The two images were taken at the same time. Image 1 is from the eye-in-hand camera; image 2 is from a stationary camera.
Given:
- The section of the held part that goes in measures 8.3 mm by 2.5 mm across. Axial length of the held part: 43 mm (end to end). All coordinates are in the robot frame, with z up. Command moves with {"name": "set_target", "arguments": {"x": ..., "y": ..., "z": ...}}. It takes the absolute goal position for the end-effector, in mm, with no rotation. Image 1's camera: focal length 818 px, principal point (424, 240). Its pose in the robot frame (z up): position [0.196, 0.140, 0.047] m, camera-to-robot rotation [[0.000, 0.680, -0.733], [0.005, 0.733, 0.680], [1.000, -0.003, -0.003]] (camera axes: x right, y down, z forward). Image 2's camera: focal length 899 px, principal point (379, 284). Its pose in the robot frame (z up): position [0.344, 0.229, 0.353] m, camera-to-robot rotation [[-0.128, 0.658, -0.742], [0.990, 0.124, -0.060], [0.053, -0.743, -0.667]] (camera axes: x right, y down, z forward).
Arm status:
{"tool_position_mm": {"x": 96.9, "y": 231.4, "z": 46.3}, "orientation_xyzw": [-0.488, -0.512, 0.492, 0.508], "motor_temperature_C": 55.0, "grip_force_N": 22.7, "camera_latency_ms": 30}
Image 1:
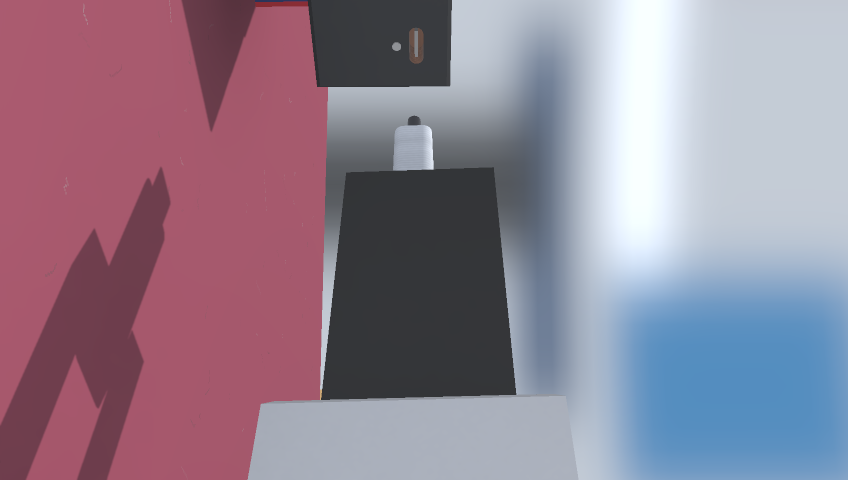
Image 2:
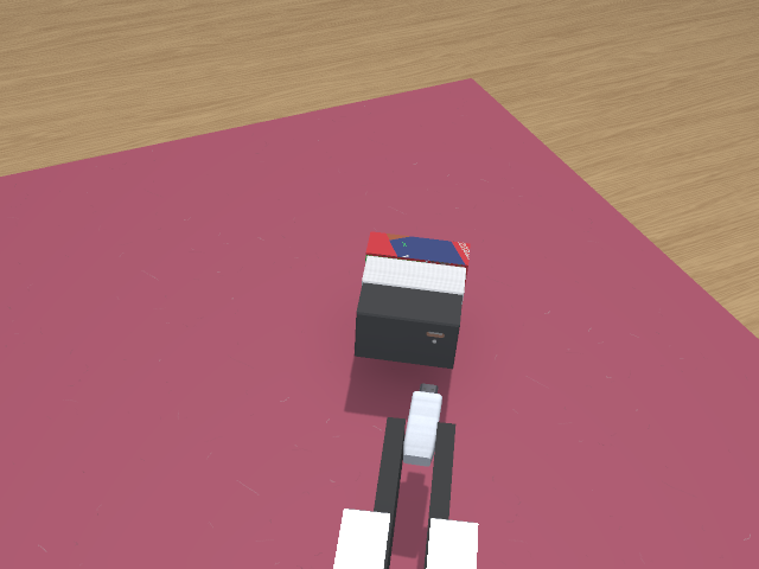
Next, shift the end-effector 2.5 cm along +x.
{"name": "set_target", "arguments": {"x": 121.9, "y": 231.4, "z": 46.3}}

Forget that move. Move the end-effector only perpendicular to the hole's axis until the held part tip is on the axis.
{"name": "set_target", "arguments": {"x": 96.9, "y": 231.4, "z": 46.3}}
